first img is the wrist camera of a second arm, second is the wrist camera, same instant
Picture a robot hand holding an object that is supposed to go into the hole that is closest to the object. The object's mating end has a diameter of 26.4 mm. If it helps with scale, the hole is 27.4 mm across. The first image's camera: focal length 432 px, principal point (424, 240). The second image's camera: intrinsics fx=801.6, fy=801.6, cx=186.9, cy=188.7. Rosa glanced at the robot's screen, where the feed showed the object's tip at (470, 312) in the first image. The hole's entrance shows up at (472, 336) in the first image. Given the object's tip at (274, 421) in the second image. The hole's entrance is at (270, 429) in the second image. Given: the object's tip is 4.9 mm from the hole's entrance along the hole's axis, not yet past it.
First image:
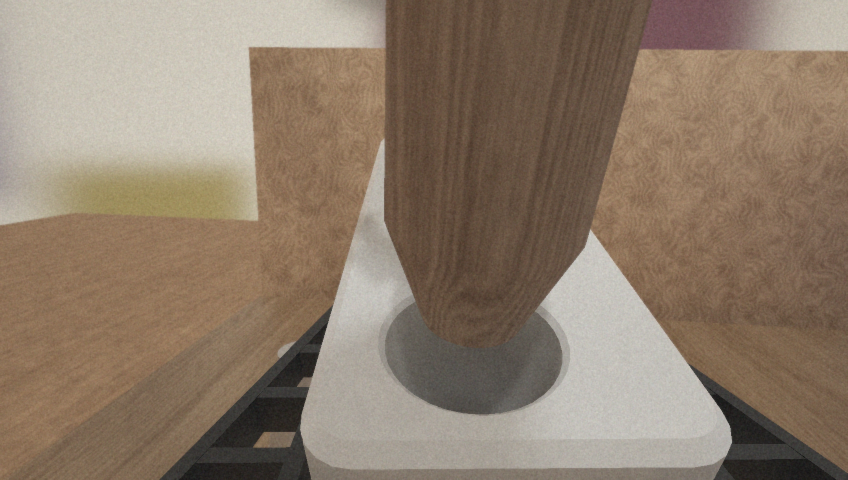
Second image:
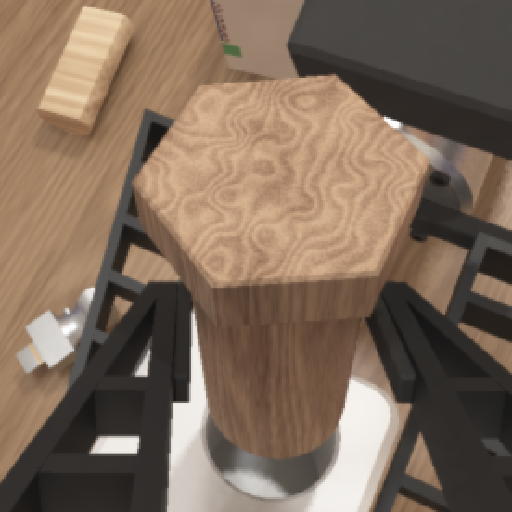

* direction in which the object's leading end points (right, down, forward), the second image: [0.08, 0.61, 0.79]
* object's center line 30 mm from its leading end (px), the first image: (498, 109)
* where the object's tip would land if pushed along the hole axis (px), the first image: (469, 337)
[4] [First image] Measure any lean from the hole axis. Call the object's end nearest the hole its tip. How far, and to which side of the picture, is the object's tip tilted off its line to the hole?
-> 3° to the left
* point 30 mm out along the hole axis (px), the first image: (483, 149)
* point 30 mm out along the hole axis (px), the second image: (280, 371)
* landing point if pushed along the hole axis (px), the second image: (272, 430)
